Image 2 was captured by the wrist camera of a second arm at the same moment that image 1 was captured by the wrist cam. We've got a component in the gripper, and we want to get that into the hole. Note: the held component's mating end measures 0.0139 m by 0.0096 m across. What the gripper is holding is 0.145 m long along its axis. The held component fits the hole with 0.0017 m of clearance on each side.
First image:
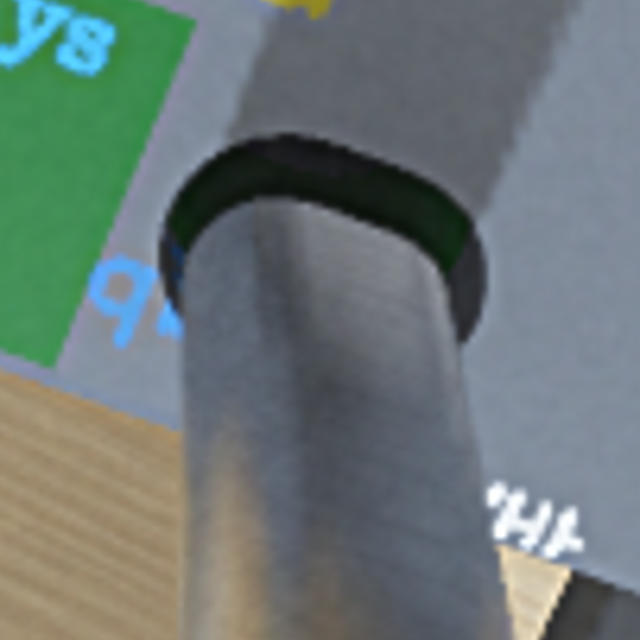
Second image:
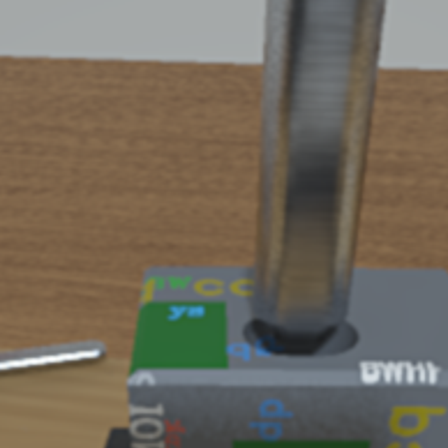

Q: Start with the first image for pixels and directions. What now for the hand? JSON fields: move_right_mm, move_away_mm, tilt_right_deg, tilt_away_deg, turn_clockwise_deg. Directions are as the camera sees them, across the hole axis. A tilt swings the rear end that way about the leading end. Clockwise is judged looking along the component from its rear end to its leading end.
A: {"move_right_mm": 0.6, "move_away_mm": -0.3, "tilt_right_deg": 0, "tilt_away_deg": 0, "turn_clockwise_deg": 0}
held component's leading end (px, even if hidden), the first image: [313, 274]
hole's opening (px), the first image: [323, 267]
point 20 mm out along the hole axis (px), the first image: [337, 423]
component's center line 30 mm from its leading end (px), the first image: [337, 523]
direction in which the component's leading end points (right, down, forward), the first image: [-0.10, -0.27, 0.96]
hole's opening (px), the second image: [300, 333]
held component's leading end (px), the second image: [298, 334]
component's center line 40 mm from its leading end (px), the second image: [323, 34]
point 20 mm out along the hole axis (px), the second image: [311, 201]
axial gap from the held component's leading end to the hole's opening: 0 mm
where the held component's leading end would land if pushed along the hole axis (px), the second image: [298, 335]
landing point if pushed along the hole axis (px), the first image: [313, 273]
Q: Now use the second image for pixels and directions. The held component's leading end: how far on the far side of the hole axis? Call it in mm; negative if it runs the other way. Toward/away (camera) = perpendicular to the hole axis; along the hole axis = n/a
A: -1
